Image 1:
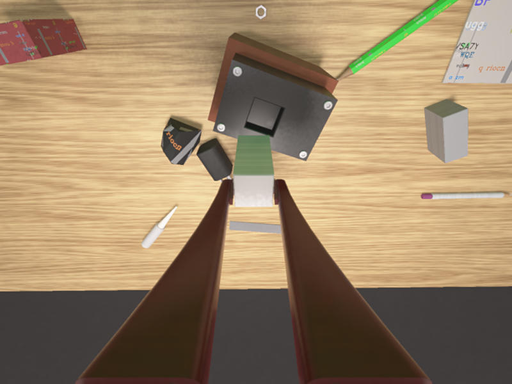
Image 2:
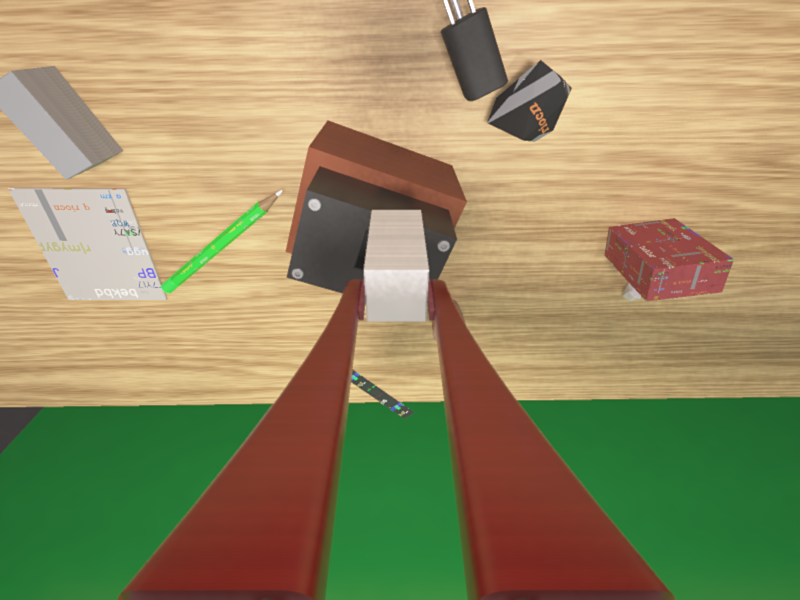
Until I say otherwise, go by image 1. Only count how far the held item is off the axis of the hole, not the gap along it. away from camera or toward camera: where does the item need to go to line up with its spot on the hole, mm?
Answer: toward camera, 19.5 mm

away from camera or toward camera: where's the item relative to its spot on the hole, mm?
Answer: away from camera, 19.5 mm

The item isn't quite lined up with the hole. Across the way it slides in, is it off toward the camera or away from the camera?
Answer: away

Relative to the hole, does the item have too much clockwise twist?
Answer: No.

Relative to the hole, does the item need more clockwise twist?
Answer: Yes.

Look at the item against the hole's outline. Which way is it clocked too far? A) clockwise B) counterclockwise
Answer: B

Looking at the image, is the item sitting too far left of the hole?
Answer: Yes
